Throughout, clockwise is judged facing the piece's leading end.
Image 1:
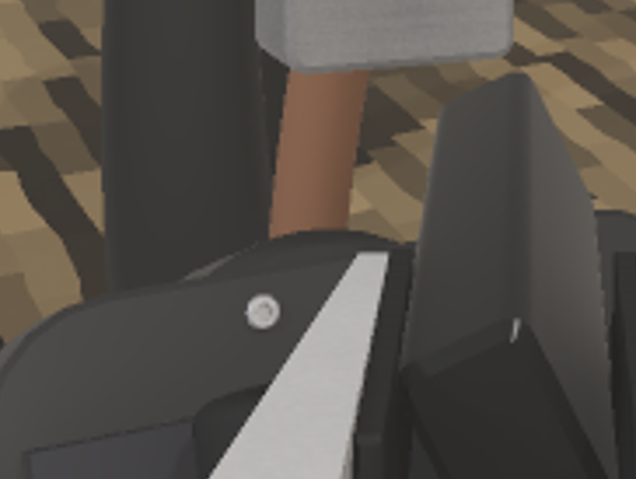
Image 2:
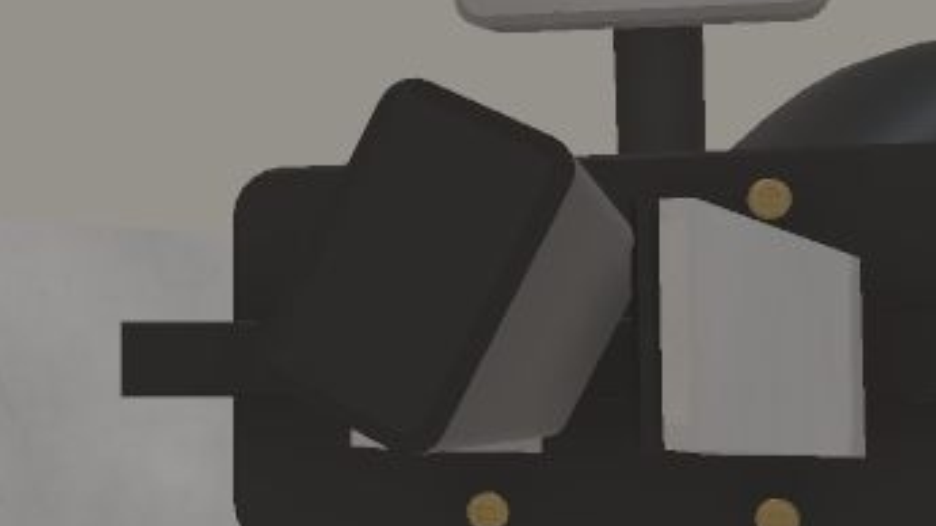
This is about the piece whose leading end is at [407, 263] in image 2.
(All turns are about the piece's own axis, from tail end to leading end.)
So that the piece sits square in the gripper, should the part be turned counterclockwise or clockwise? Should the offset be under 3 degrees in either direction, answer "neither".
counterclockwise
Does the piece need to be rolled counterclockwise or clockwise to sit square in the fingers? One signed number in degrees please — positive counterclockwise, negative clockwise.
27
